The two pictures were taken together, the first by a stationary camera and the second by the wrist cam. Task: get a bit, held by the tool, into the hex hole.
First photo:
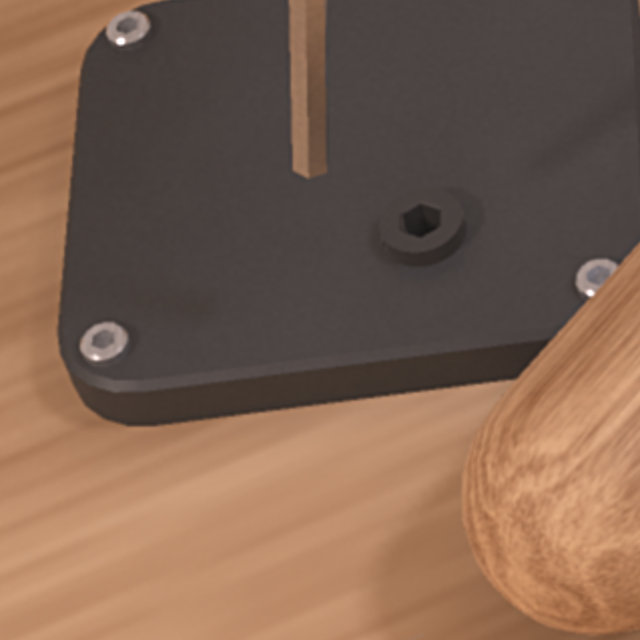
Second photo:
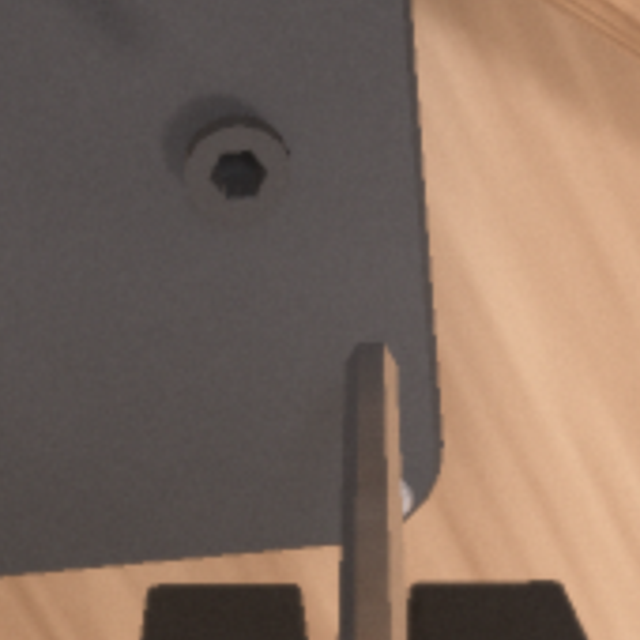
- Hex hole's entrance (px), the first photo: [420, 219]
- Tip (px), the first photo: [311, 166]
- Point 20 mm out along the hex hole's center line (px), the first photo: [383, 91]
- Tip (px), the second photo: [370, 362]
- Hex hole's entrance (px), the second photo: [238, 175]
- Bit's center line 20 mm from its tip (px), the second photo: [371, 463]
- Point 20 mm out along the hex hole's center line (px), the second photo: [251, 290]
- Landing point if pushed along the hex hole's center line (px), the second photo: [346, 245]
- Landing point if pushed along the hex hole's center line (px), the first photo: [350, 290]
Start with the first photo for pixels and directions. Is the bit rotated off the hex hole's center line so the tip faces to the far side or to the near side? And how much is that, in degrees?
Near side, 2°
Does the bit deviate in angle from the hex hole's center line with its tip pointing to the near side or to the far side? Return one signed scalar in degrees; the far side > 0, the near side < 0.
-2
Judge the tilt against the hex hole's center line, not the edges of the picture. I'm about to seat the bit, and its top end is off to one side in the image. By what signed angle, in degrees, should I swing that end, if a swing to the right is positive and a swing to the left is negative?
-12°
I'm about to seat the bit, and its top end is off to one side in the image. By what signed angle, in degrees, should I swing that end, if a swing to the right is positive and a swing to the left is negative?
-12°
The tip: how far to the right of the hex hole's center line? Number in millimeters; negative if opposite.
-8.8
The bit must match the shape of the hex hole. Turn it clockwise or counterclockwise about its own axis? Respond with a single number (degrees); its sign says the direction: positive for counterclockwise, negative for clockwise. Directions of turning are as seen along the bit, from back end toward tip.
+6
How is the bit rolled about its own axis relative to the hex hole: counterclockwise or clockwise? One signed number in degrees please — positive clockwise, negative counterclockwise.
+6
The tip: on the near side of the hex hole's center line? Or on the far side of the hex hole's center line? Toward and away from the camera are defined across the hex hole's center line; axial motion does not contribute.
Near side
